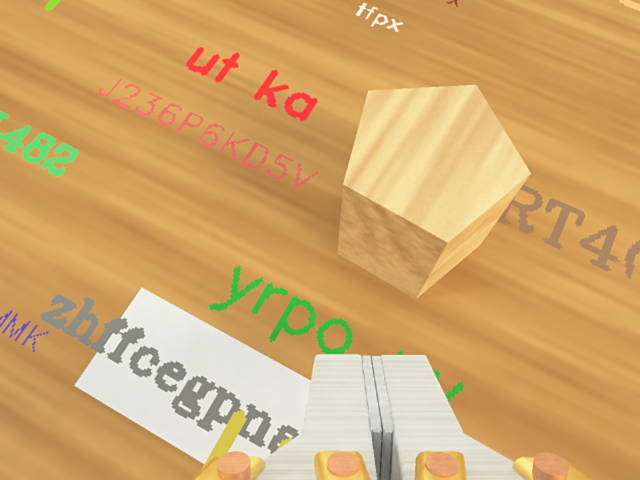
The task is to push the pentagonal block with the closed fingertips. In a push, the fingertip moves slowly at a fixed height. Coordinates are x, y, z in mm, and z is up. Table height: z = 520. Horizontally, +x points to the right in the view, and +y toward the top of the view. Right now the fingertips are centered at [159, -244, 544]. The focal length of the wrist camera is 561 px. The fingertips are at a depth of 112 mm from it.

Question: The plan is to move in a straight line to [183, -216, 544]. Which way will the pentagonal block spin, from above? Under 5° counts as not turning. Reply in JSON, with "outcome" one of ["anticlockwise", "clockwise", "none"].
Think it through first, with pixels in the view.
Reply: The push goes from [369, 380] to [470, 252].
In the view, it goes mostly up.
The center of mass is at [417, 195]. Projected to the push's height, it's at [421, 185].
The push's line passes right of the center of mass.
Pushing up, right of the center of mass, turns it counterclockwise.
Answer: {"outcome": "anticlockwise"}

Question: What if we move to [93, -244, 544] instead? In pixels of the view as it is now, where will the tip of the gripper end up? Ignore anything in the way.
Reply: [40, 380]
